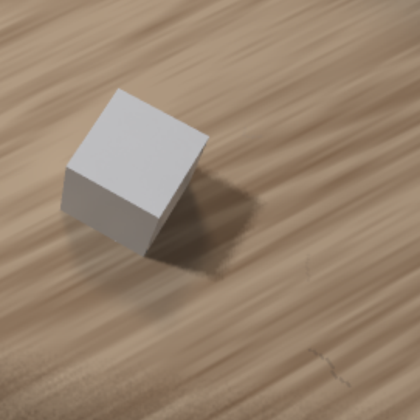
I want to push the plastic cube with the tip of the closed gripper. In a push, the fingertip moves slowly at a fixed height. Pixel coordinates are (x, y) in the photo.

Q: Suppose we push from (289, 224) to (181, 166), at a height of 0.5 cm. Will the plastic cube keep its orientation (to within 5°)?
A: No
